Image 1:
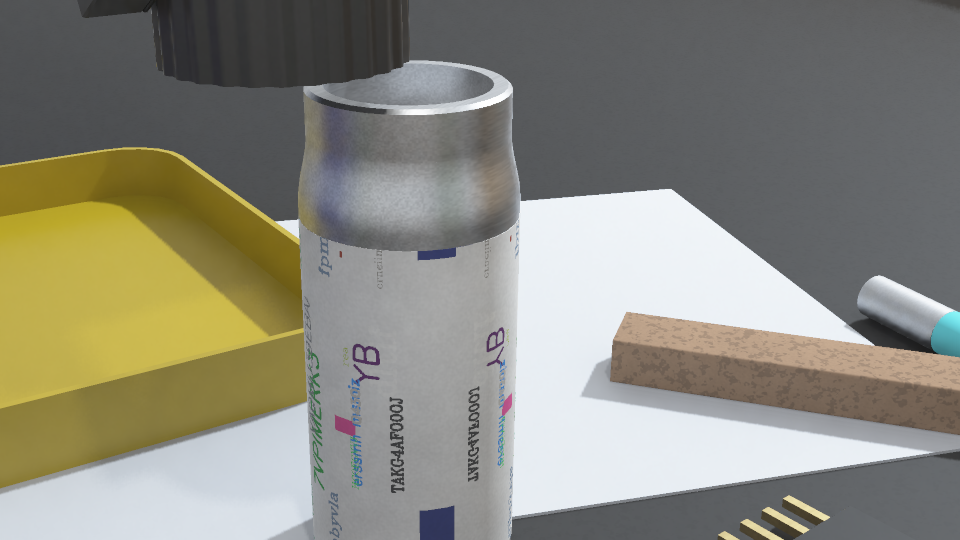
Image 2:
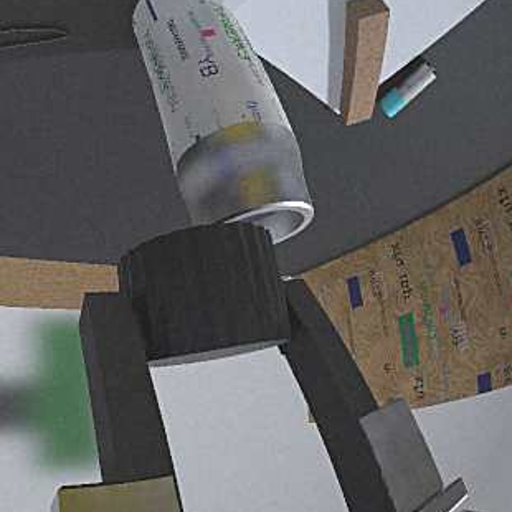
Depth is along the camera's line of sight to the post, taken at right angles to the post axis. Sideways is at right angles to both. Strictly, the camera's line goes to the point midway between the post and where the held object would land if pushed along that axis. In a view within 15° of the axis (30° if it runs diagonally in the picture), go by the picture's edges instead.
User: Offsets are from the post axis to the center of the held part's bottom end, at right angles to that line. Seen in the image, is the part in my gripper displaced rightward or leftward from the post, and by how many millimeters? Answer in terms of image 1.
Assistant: Leftward, 24 mm

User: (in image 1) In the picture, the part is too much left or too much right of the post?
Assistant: Too much left

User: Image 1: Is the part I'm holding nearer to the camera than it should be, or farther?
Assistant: It's nearer than it should be.

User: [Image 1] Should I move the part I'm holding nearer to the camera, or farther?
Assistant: I should move it farther.
